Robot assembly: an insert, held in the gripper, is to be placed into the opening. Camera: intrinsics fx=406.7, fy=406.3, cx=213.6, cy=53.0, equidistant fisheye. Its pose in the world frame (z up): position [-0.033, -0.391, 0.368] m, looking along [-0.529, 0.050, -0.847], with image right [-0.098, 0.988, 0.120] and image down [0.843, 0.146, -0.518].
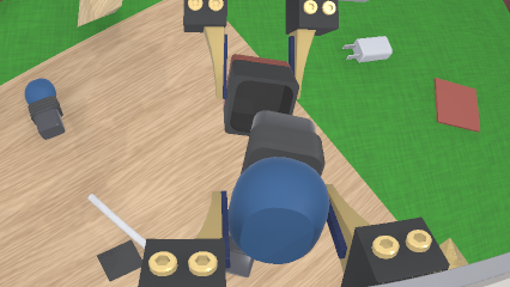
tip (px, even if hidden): x=280, y=139
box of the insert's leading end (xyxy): [245, 108, 315, 168]
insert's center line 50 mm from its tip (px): x=276, y=236
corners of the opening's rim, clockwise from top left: x=238, y=78, x=295, y=86, x=282, y=136, x=228, y=130
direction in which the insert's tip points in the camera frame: [0.15, -0.30, 0.94]
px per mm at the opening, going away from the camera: 2.3
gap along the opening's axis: 15.4 mm
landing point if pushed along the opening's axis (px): x=274, y=119
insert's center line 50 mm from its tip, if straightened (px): x=307, y=240
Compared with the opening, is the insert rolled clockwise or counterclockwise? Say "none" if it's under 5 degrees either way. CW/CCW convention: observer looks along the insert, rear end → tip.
none
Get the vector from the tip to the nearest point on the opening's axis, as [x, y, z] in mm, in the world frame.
[-2.3, -5.8, 2.9]
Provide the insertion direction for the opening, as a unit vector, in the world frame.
[-0.78, 0.00, -0.63]
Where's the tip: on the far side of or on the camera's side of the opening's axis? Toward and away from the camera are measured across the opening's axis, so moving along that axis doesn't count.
far side
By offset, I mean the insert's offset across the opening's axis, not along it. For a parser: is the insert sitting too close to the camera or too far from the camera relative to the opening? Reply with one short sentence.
It is too far from the camera.
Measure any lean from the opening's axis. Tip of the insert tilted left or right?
Right
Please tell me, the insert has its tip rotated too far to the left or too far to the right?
Too far to the right.
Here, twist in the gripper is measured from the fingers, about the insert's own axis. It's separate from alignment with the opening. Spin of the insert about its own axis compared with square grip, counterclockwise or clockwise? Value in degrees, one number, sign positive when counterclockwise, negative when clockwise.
-11
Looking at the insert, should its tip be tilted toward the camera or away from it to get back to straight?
toward
